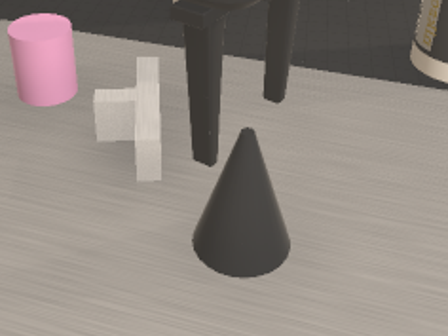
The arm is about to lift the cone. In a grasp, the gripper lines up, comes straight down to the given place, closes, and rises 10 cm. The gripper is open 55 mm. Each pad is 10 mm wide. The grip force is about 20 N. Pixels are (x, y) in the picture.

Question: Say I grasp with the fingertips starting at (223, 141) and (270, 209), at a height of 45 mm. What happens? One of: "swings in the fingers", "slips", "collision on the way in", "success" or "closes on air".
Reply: success
